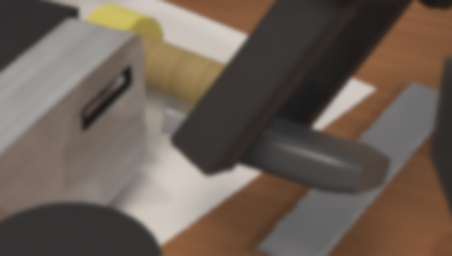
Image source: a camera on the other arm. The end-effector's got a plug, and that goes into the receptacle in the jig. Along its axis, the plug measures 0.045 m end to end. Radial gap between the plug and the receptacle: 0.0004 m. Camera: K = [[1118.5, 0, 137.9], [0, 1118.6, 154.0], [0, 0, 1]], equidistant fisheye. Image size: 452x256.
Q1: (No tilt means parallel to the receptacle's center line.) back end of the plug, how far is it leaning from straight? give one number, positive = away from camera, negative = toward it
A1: -3.9°
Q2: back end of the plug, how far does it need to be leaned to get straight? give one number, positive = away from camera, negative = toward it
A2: +3.9°
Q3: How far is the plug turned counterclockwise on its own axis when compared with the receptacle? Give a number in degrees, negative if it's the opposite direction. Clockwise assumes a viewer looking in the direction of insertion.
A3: -26.1
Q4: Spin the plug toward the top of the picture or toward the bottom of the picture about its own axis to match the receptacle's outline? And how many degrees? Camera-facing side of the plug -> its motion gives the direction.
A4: Down, 26.1 deg
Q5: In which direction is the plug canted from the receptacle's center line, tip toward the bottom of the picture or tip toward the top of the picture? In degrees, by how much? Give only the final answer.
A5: Up, 1.2 deg
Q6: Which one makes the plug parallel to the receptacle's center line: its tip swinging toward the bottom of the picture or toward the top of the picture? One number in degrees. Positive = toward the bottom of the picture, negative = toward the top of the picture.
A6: 1.2
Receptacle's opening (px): (107, 97)
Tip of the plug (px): (186, 118)
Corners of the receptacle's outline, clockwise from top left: (80, 110), (131, 63), (132, 85), (82, 133)
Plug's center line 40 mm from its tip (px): (351, 168)
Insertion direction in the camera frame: [-0.87, -0.26, 0.41]
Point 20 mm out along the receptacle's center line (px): (185, 118)
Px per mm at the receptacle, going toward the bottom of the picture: 4.4
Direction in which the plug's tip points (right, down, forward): [-0.84, -0.27, 0.47]
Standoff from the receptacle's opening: 20.0 mm
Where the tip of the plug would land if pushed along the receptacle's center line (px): (109, 96)
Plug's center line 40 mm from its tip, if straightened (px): (355, 165)
